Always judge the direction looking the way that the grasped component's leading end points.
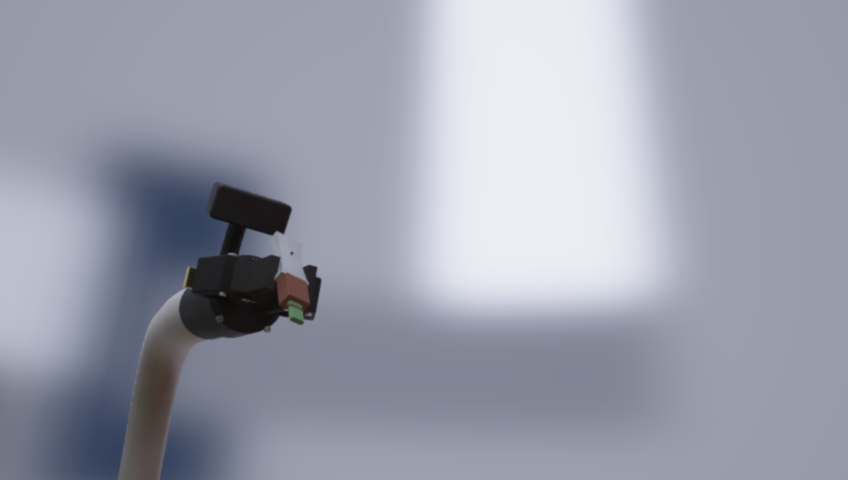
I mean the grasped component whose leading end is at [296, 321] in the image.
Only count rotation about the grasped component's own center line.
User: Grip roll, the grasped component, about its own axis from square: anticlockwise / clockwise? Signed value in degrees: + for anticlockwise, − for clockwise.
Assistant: 13.0

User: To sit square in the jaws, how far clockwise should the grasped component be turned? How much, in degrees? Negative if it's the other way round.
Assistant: 13.0
